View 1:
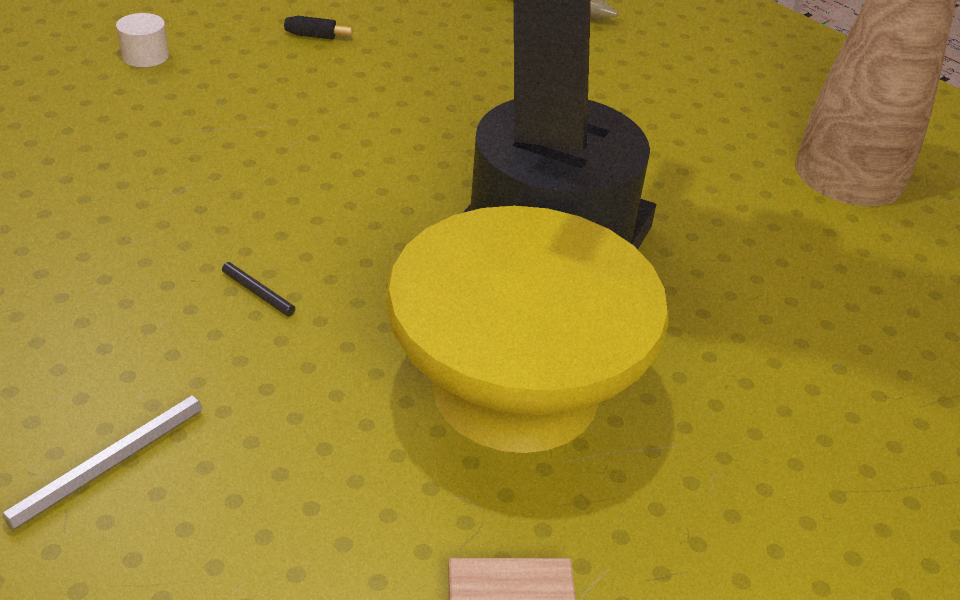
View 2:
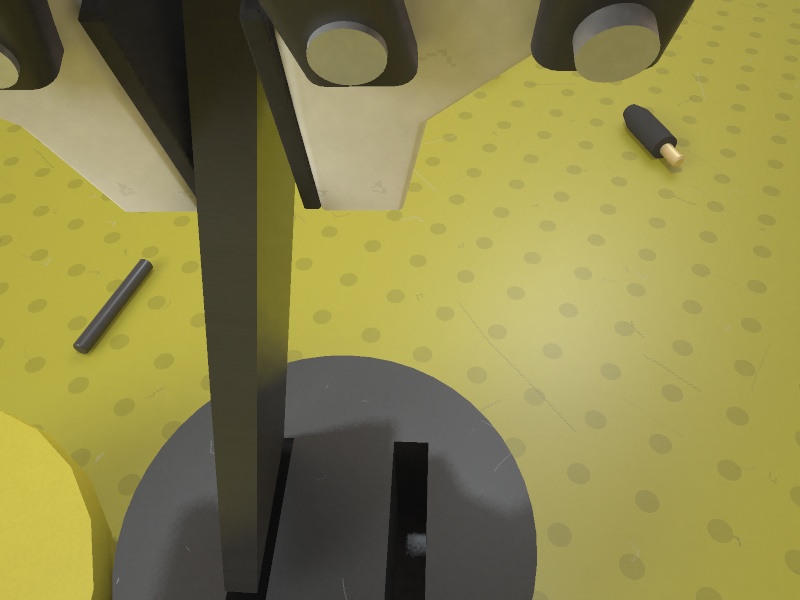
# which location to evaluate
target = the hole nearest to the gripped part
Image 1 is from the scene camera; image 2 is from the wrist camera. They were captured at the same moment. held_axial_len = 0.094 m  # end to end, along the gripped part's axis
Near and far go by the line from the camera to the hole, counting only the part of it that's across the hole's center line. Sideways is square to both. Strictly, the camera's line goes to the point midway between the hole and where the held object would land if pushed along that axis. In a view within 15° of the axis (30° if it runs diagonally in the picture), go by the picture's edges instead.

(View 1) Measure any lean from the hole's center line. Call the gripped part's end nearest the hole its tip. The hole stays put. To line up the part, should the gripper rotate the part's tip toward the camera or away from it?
Rotate the tip 12° away from the camera.
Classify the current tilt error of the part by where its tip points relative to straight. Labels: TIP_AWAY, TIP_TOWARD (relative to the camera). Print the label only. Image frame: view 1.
TIP_TOWARD
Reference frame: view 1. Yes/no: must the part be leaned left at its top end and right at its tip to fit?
no
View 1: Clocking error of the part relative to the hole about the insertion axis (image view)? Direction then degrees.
CCW 2 deg
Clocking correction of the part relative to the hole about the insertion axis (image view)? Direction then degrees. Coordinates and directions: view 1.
CW 2 deg
